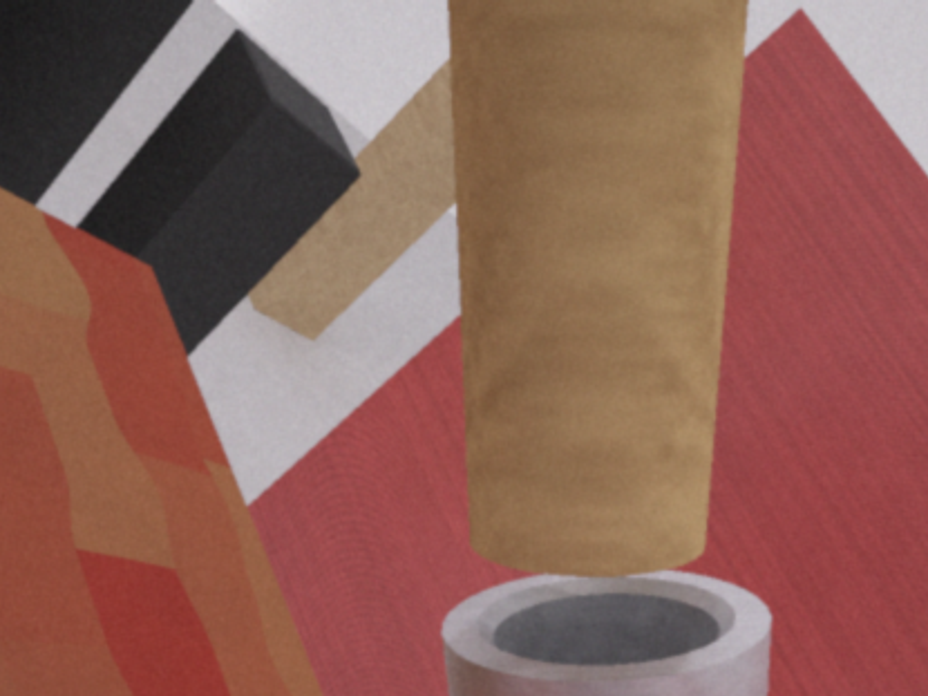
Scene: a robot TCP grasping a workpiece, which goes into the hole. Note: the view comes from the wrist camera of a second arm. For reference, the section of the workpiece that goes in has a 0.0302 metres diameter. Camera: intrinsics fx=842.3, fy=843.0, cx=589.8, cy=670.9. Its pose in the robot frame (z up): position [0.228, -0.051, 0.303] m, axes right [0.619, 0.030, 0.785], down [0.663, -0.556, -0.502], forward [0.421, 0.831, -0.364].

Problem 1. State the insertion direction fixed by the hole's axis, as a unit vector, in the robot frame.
[0.80, -0.18, -0.57]

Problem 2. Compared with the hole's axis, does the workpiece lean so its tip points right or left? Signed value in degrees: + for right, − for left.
-3

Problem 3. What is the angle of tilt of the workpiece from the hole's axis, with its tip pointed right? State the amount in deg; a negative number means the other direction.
-3

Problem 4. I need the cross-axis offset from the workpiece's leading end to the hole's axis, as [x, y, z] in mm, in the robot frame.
[1.2, 0.0, 1.6]

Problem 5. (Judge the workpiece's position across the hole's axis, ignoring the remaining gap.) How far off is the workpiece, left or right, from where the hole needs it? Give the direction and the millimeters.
2.0 mm left

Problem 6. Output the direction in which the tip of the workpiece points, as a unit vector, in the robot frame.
[0.77, -0.15, -0.62]
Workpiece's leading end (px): (587, 539)
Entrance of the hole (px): (605, 615)
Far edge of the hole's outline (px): (603, 580)
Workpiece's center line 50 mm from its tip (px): (596, 72)
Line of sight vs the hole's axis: 70 degrees
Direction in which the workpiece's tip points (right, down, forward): [-0.02, 0.91, 0.42]
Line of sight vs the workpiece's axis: 74 degrees
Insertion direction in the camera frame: [0.04, 0.92, 0.40]
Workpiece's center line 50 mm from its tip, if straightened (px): (567, 75)
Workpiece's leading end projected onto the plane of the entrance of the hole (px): (590, 615)
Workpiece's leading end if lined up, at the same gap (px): (602, 538)
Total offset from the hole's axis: 2.0 mm
